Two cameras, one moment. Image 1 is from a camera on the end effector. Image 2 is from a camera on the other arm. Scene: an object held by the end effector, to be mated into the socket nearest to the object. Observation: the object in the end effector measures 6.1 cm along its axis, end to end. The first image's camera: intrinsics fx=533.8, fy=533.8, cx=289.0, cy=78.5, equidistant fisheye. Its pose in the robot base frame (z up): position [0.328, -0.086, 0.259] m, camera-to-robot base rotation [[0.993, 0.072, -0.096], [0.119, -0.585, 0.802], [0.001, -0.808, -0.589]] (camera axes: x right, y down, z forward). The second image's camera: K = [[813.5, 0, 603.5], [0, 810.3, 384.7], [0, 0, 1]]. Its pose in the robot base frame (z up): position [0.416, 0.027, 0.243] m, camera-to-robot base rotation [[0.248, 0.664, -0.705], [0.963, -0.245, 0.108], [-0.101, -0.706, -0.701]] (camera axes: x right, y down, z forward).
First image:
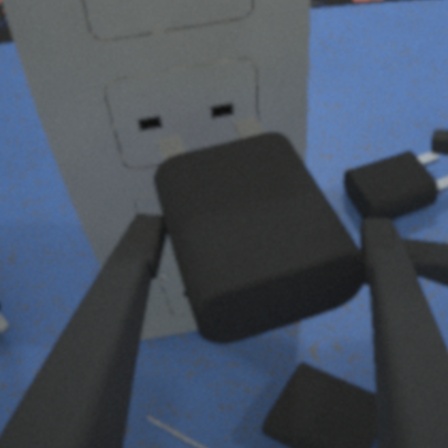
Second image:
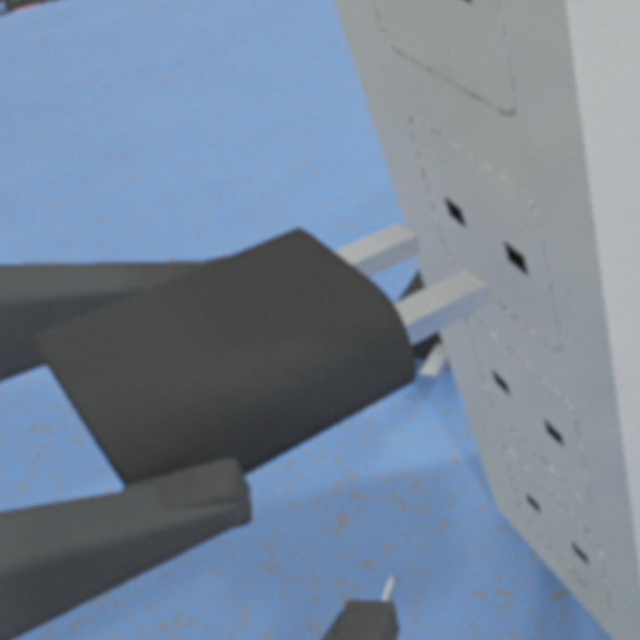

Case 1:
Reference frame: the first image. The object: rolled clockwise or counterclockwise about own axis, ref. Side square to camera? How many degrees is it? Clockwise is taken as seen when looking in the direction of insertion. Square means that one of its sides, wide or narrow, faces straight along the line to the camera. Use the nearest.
clockwise, 12°
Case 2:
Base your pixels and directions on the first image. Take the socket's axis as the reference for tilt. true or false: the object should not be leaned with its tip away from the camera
true
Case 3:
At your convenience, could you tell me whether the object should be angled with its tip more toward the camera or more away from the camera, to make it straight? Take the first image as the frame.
Toward
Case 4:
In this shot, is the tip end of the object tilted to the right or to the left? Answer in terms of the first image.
It's tilted to the left.
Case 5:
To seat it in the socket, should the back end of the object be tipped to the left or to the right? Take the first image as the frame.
left
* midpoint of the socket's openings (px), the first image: (186, 117)
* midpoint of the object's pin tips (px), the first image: (207, 132)
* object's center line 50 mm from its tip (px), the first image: (267, 264)
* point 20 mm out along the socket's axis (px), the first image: (196, 163)
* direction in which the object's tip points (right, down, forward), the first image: [-0.36, -0.48, 0.80]
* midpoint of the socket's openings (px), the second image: (484, 234)
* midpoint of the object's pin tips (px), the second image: (444, 260)
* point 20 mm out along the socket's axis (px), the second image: (390, 280)
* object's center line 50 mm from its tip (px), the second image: (164, 394)
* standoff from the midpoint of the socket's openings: 11.0 mm
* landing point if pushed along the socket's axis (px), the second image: (495, 234)
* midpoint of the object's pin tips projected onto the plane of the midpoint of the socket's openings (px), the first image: (201, 108)
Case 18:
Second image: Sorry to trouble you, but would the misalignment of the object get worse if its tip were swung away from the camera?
Yes
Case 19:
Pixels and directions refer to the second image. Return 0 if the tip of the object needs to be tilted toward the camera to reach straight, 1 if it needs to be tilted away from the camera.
0
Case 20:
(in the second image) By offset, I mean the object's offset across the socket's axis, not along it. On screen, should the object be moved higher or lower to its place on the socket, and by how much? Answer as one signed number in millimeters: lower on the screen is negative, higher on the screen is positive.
+0.9 mm
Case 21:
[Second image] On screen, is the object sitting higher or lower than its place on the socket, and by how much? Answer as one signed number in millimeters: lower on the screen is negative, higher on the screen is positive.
-0.9 mm
